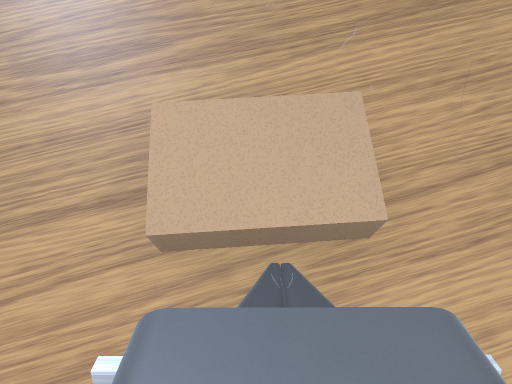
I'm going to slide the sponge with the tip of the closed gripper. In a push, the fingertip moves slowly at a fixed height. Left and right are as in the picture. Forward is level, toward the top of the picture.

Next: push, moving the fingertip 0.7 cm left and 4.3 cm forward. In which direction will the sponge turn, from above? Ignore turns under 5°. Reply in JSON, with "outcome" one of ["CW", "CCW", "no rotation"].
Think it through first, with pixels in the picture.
The push goes from [280, 267] to [262, 172].
In the picture, it goes mostly up.
The center of mass is at [261, 171].
The push's line passes through the center of mass.
Pushing up, through the center of mass, slides it with almost no turn.
Answer: {"outcome": "no rotation"}

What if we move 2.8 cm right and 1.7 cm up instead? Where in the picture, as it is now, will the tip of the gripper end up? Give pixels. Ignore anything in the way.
[358, 258]

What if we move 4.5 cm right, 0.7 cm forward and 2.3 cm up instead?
[410, 235]
